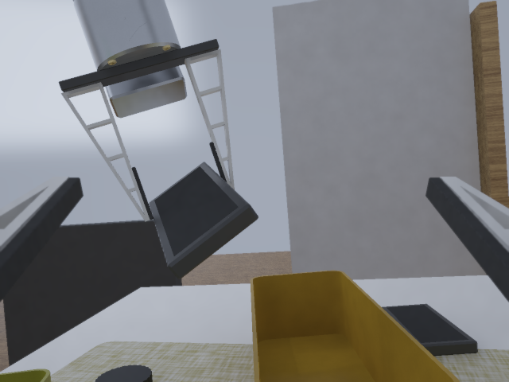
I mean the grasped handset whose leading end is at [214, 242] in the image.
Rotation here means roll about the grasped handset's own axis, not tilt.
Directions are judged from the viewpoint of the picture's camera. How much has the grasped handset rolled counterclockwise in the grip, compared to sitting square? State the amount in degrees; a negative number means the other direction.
19
